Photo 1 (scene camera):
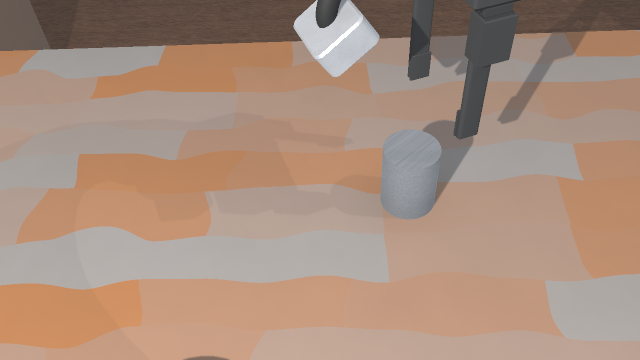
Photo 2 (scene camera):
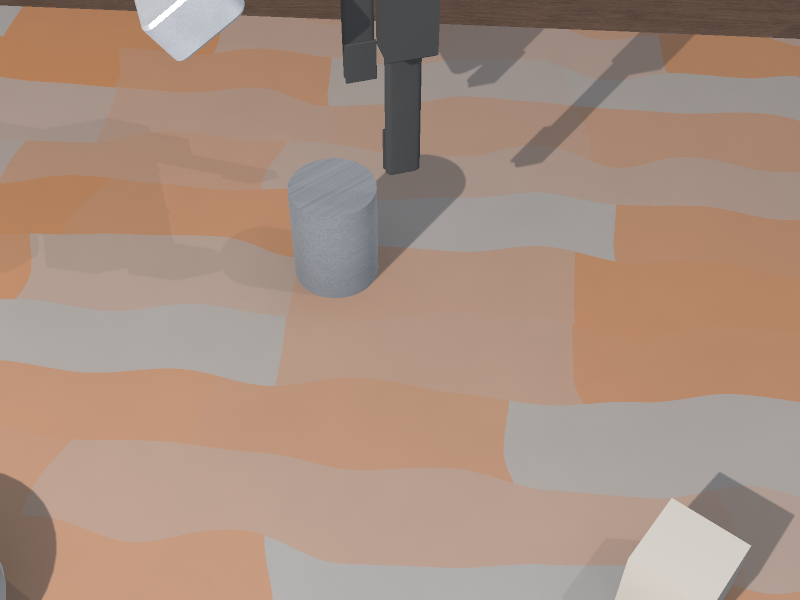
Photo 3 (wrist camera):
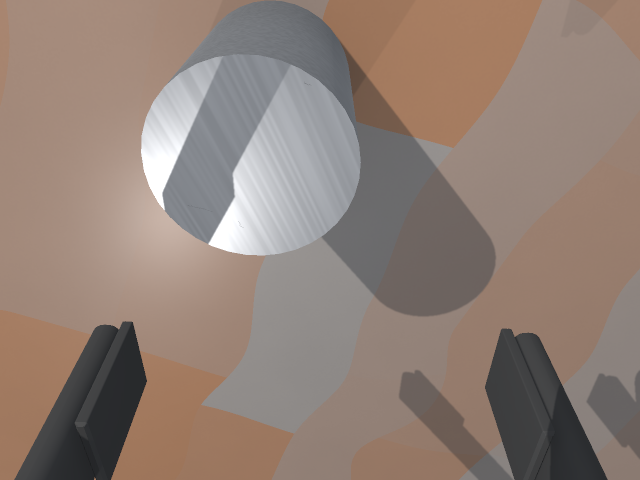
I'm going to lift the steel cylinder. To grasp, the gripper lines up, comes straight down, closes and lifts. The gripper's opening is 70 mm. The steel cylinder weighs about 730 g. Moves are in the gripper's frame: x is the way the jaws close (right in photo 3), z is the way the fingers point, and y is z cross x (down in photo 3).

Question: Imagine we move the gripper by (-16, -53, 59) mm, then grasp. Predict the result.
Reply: It slips out as the fingers close.
